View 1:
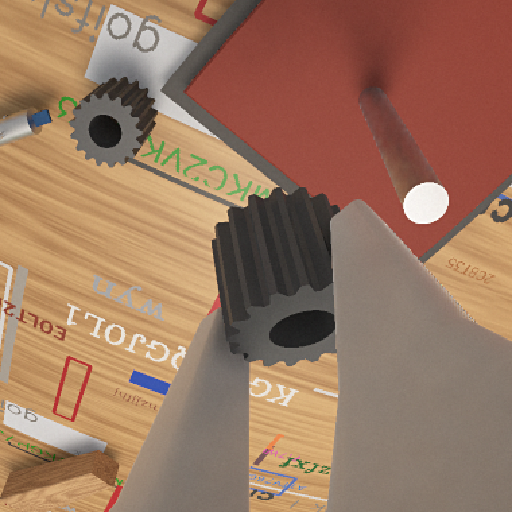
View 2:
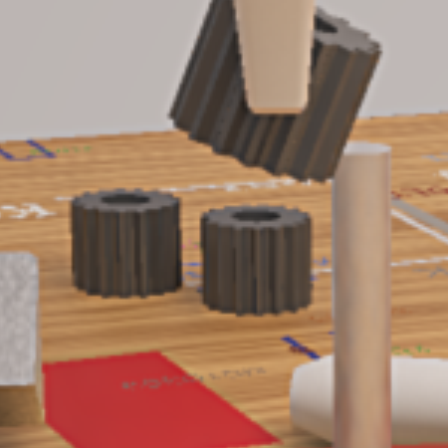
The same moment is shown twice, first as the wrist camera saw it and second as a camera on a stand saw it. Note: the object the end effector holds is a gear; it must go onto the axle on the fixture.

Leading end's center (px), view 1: [278, 236]
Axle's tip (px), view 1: [426, 203]
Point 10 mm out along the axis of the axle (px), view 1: [440, 230]
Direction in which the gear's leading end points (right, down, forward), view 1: [-0.24, -0.64, 0.73]
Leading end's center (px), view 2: [251, 146]
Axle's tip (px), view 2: [360, 148]
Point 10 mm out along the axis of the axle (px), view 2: [360, 81]
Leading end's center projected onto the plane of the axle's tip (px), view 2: [252, 181]
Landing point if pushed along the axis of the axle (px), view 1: [278, 222]
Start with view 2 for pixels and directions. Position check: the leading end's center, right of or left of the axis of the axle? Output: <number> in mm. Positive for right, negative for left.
-15.4
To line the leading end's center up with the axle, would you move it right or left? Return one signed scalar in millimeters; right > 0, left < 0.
15.4
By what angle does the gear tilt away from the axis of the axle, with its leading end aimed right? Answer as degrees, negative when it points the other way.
-21
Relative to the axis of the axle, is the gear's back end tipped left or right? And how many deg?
Right, 21°
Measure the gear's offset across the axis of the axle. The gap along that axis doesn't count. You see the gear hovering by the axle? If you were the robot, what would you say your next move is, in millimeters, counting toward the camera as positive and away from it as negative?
-23.1 mm
